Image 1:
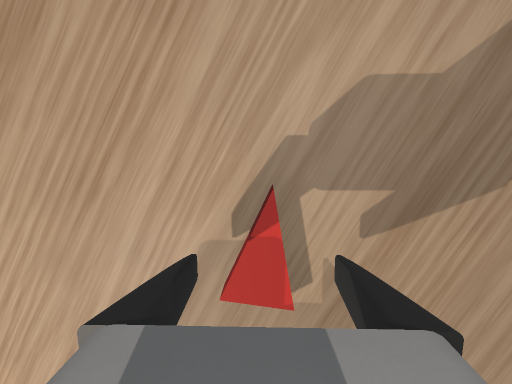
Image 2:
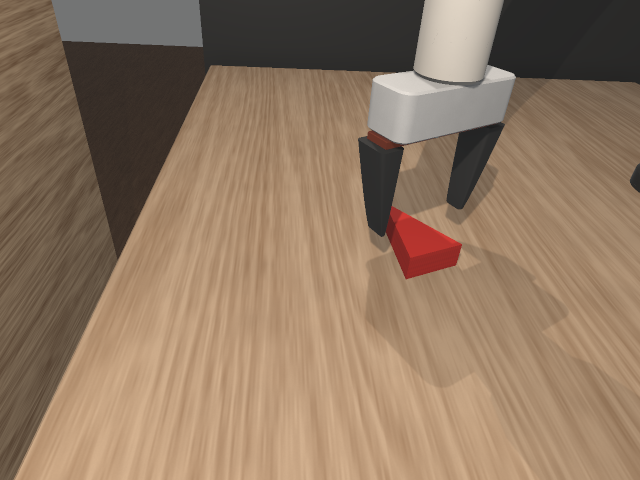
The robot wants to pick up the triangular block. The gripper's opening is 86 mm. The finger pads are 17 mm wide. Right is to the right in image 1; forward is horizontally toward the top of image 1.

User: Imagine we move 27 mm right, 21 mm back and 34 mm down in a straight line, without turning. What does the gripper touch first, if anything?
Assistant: The triangular block
